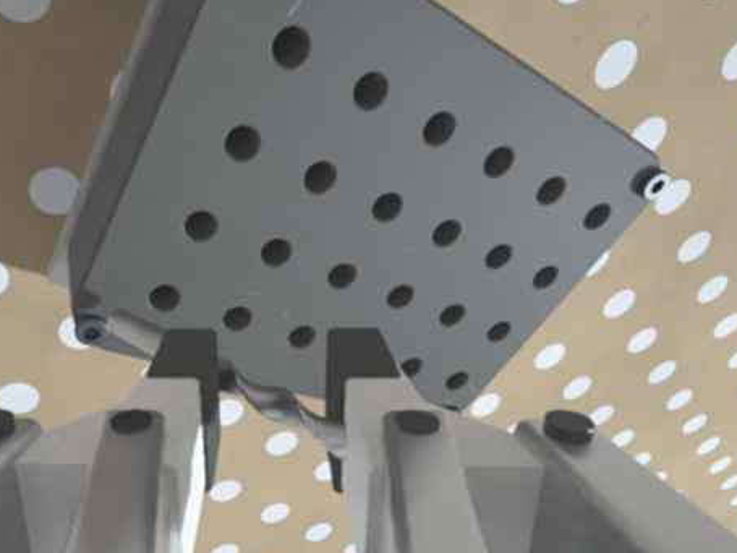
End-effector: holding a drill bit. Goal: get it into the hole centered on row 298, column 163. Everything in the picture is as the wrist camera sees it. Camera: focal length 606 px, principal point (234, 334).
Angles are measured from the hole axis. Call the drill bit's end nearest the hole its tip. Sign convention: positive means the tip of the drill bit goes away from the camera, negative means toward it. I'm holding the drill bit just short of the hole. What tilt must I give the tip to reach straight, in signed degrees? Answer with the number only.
-11
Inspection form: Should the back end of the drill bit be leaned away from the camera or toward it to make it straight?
The back end should be leaned 11° away from the camera.
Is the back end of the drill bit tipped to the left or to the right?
right
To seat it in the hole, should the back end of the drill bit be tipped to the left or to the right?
left
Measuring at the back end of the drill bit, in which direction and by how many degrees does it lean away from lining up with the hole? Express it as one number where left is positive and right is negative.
-28°
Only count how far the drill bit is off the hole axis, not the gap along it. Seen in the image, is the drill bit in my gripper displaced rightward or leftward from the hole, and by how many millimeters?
Leftward, 9.9 mm
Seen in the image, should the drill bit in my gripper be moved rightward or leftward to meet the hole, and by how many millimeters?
Rightward, 9.9 mm
